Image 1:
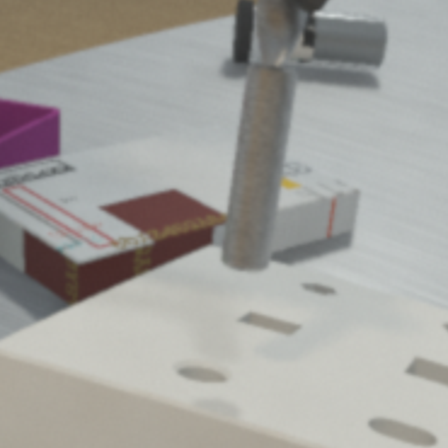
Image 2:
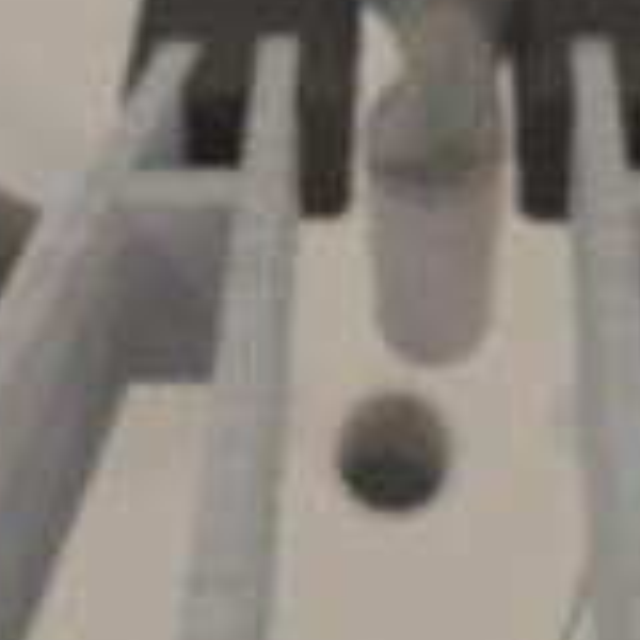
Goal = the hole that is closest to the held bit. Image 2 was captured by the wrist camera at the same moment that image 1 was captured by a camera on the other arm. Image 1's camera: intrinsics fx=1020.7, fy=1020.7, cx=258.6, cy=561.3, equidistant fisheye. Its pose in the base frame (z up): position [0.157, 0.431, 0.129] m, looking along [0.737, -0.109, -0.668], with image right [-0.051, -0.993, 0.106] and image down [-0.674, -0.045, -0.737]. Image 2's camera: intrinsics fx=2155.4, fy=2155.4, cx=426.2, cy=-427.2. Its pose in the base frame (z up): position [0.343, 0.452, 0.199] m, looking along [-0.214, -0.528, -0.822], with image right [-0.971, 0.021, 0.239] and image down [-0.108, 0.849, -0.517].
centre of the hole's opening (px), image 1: [202, 371]
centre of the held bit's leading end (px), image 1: [244, 267]
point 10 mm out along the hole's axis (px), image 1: [212, 315]
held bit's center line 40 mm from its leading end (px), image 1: [280, 22]
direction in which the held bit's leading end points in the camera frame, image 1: [-0.14, 0.87, 0.47]
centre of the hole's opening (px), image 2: [394, 448]
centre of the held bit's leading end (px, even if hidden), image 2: [433, 310]
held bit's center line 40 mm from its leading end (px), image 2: [434, 84]
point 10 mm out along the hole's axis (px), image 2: [399, 408]
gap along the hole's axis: 19.6 mm
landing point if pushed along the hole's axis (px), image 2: [419, 396]
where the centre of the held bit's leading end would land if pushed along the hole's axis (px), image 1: [224, 378]
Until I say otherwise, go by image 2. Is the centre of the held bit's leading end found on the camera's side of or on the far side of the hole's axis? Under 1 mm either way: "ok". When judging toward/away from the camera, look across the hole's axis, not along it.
far side
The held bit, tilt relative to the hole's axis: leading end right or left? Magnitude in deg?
right, 3°
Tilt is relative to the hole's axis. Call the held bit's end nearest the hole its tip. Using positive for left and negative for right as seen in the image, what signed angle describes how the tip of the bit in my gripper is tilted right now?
-3°
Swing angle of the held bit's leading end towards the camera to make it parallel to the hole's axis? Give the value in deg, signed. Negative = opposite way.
3
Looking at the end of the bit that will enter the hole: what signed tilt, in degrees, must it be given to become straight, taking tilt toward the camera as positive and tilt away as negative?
3°
